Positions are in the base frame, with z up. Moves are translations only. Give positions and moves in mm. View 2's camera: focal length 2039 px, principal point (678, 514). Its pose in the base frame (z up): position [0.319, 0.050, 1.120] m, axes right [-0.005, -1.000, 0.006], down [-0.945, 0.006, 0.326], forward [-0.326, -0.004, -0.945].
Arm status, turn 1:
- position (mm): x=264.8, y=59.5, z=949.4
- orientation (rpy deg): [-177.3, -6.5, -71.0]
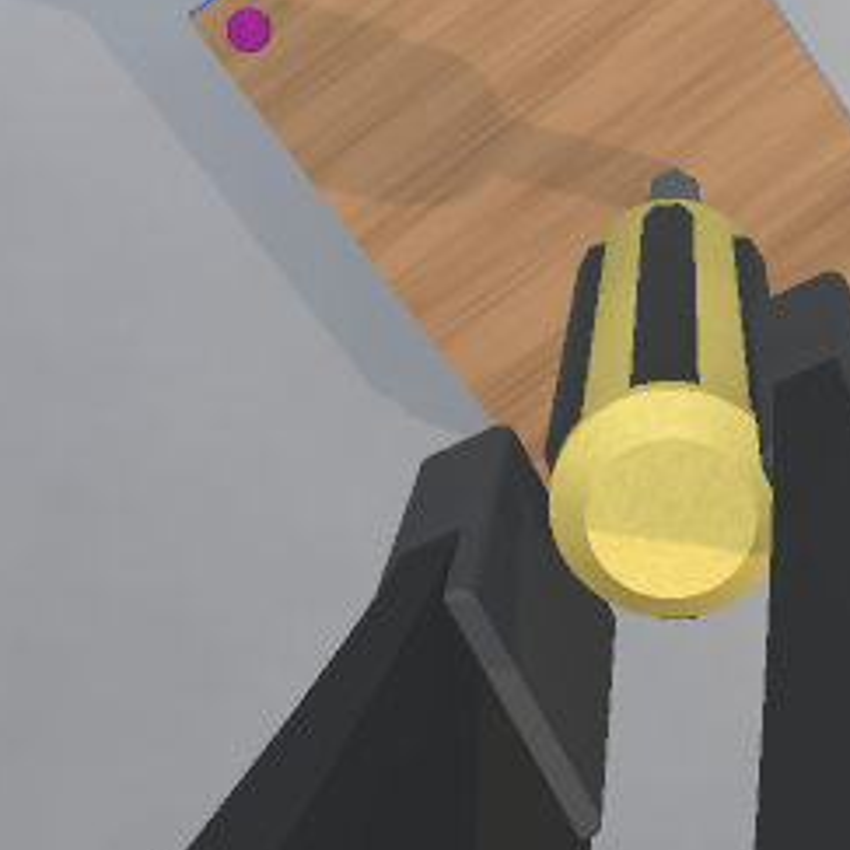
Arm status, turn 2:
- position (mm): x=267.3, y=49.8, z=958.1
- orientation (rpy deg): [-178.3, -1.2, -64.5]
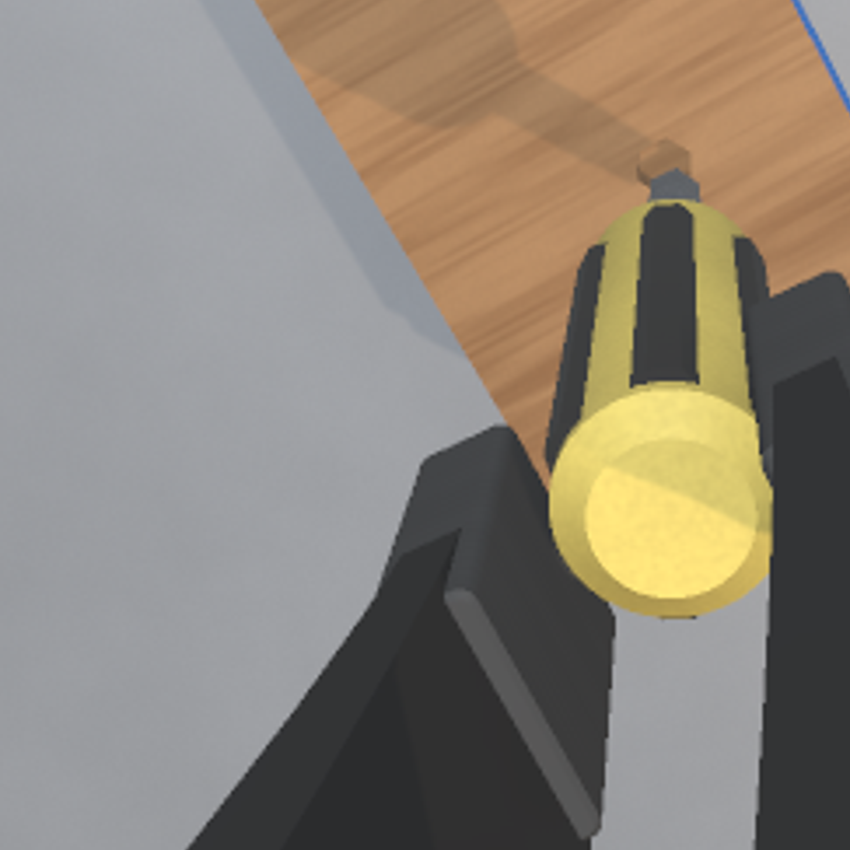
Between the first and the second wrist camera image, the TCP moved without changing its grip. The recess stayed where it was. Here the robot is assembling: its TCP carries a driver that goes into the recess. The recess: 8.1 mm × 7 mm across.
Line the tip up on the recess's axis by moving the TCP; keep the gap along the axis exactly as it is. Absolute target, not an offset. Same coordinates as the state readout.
x=269.3, y=51.0, z=958.1
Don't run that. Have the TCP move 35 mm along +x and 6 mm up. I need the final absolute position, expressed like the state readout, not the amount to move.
x=302.3, y=49.8, z=964.1
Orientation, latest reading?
[-178.3, -1.2, -64.5]
